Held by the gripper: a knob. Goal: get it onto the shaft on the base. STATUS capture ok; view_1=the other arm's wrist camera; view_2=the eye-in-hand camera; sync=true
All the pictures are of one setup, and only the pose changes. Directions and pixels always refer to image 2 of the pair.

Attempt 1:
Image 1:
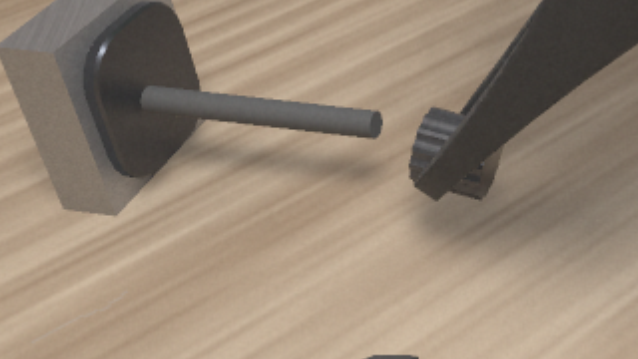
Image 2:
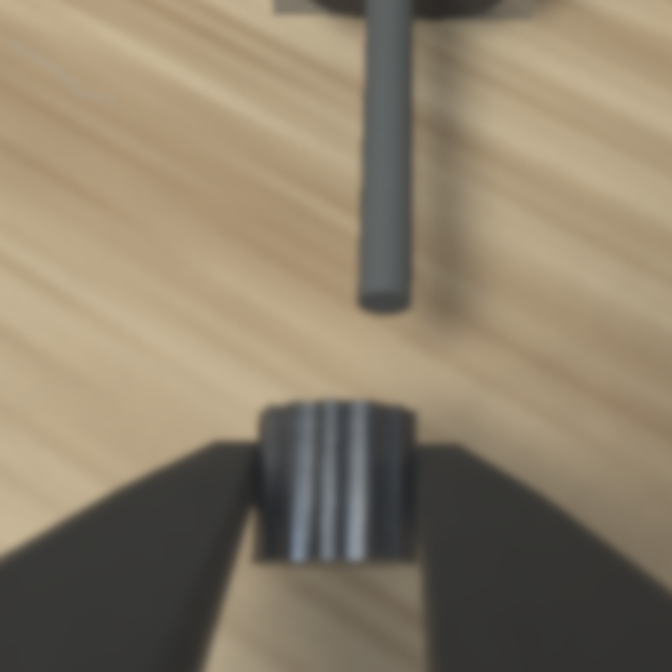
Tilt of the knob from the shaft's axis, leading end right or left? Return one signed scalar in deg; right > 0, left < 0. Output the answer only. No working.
-1
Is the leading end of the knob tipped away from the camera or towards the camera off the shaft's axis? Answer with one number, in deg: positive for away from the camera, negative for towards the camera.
-12
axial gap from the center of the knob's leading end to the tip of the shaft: 11 mm

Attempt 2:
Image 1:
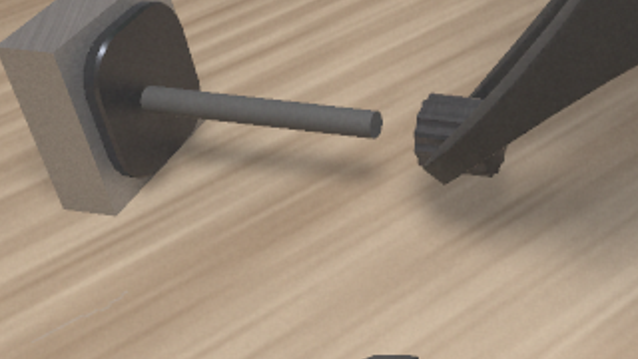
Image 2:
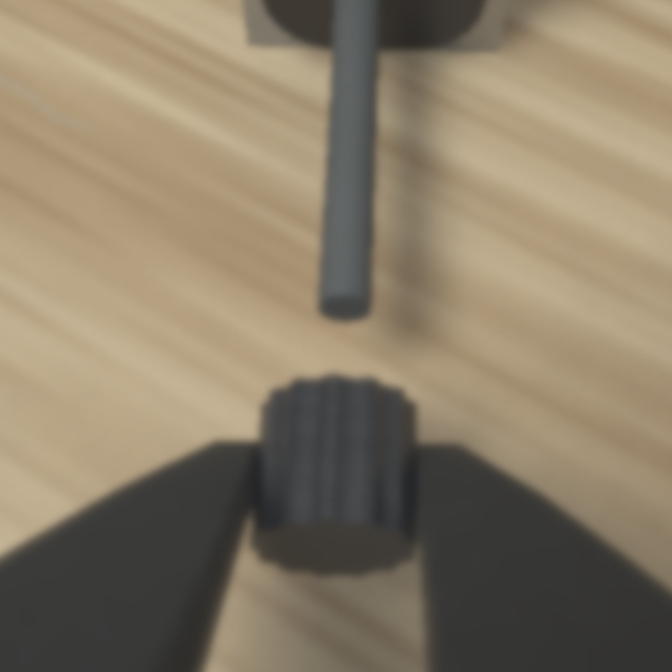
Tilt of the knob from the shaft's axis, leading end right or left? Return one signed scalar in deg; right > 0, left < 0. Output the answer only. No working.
0
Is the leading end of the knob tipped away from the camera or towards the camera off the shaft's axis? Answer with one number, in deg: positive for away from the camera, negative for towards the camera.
0
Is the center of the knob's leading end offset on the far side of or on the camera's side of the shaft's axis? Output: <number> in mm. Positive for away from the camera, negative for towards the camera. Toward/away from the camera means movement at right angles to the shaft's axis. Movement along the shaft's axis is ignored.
0
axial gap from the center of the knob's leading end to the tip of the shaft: 11 mm

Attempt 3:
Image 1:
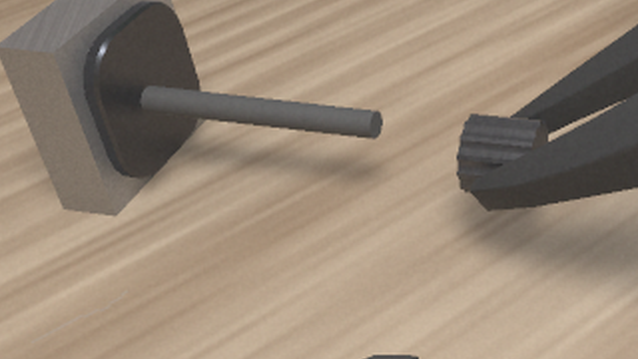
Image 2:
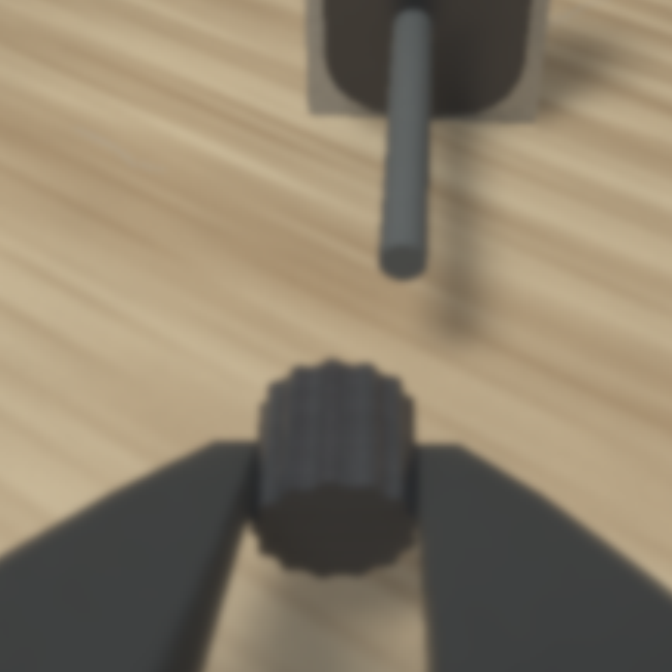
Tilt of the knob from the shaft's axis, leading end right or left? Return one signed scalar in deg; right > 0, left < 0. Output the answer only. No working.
-3
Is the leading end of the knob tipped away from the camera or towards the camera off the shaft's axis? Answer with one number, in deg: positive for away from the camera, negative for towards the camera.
-1
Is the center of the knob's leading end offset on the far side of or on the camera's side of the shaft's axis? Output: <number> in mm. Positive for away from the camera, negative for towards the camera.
0
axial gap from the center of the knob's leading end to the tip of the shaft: 21 mm
